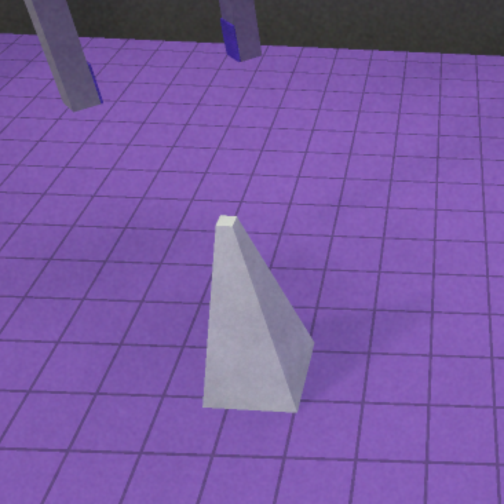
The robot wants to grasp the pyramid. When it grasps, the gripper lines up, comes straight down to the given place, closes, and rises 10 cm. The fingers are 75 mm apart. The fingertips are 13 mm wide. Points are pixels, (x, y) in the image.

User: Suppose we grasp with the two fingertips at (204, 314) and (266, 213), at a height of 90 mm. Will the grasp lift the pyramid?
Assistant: Yes.
